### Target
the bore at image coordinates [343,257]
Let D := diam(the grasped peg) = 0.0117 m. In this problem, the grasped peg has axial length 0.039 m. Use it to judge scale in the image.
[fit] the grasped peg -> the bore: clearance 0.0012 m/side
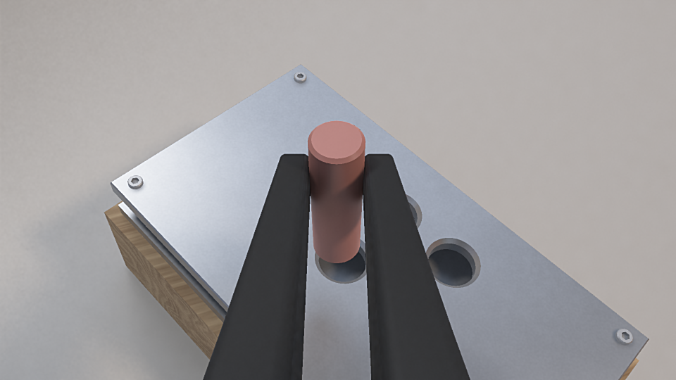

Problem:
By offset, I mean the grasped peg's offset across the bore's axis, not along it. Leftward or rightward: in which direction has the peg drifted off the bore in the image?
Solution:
Leftward
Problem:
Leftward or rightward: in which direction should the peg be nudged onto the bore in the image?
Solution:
Rightward
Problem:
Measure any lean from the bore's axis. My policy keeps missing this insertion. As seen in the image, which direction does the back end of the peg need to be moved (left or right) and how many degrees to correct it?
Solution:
Right, 5 degrees
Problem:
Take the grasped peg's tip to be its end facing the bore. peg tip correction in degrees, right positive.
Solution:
-5
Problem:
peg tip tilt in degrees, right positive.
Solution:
5
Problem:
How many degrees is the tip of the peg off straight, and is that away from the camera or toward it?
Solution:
2°, toward the camera
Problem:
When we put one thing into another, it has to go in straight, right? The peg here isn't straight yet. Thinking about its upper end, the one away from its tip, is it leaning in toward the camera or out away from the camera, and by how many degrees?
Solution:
Out away from the camera, 2 degrees.
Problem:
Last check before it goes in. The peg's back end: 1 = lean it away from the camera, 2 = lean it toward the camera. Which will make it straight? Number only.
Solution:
2
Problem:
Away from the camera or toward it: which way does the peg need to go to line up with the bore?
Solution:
away
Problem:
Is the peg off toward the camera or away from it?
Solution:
toward
